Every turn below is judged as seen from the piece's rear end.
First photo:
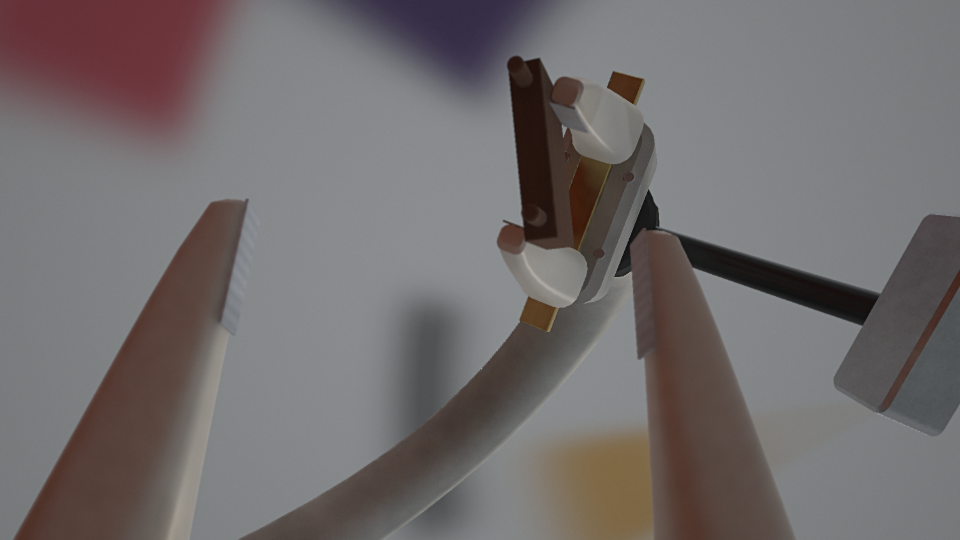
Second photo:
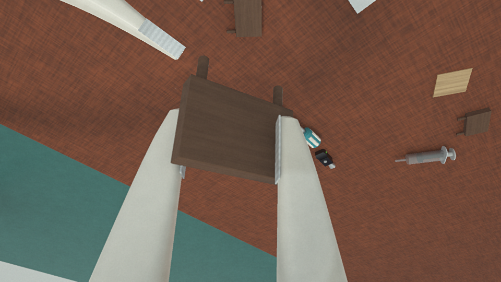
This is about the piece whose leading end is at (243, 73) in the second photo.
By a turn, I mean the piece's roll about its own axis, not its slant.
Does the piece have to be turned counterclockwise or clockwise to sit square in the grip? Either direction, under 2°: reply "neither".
counterclockwise
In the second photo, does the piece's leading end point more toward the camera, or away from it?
away
